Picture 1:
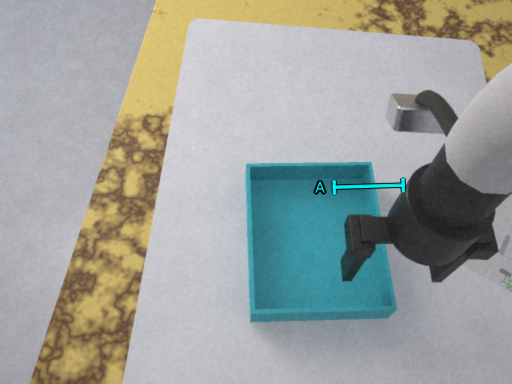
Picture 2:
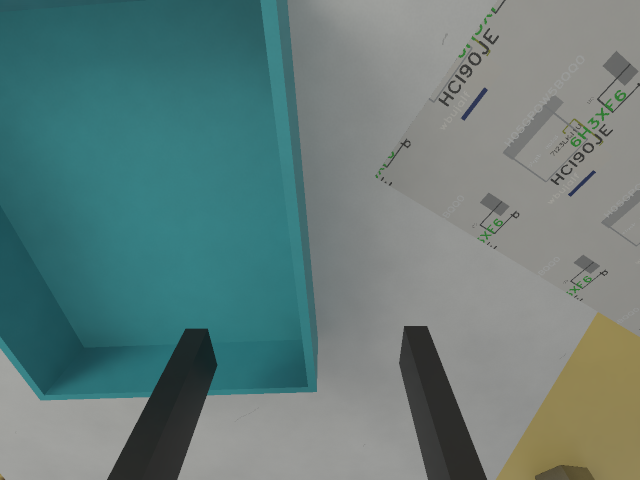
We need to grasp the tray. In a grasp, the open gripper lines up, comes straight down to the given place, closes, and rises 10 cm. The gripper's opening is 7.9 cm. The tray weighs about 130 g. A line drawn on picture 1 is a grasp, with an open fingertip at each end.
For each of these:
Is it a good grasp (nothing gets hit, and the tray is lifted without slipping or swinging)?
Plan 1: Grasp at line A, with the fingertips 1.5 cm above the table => Yes.
